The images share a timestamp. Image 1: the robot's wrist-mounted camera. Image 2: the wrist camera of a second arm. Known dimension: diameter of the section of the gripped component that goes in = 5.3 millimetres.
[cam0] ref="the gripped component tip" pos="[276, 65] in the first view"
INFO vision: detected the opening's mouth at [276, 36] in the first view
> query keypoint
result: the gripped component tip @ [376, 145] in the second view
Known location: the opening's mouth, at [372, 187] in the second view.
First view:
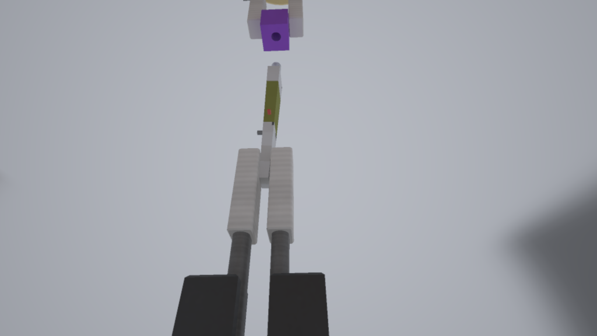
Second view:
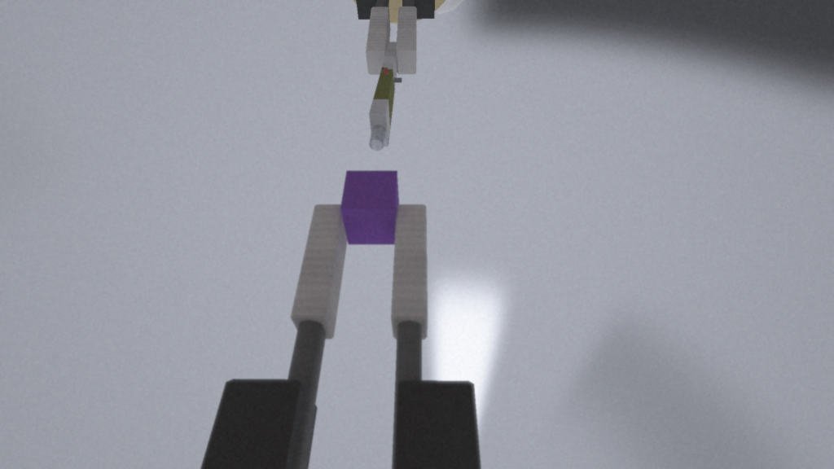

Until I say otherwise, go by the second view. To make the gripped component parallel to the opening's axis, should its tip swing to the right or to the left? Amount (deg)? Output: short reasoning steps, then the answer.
Tip at [376, 145]
50 mm back along its center line: [389, 75]
If it were straight, that would be at [384, 71]
The difference has a component of 5.6 px to the right
At about 2.28 px/mm, that's 5.6 / 2.28 = 2.5 mm
Its tail end leans asin(2.5 / 50) = 3° that way, so its tip points to the left
=> 3 deg right
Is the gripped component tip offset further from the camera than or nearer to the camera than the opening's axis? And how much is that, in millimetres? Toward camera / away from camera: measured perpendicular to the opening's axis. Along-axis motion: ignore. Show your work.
The second view: tip at [376, 145], opening at [372, 187]
The first view: tip at [276, 65], opening at [276, 36]
Let g be the gap along the axis, d the offset away from the second view's camera, and s the offset to the right in the second view
s ≈ -0.1 mm
In the second view it looks 15.4 mm out along the axis: 0.72 g - 0.7 d = 15.4
In the first view it looks 14.5 mm out along the axis: 0.53 g + 0.81 d + 0.24 s = 14.5
Solving: g = 23.7 mm, d = 2.4 mm
=> 2.4 mm further
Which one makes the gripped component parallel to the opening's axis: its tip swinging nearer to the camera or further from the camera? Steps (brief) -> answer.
Tip at [376, 145]
50 mm back along its center line: [389, 75]
If it were straight, that would be at [384, 71]
The difference has a component of 3.3 px further from the camera
At about 2.08 px/mm, that's 3.3 / 2.08 = 1.6 mm
Its tail end leans asin(1.6 / 50) = 2° that way, so its tip points nearer to the camera
=> further
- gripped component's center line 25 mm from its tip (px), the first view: [273, 99]
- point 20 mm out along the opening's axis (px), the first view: [275, 58]
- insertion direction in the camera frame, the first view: [-0.01, -0.82, 0.57]
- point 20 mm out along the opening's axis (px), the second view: [376, 147]
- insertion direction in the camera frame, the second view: [-0.01, 0.78, -0.63]
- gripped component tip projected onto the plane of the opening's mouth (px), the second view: [371, 192]
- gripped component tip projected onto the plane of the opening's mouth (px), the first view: [277, 40]
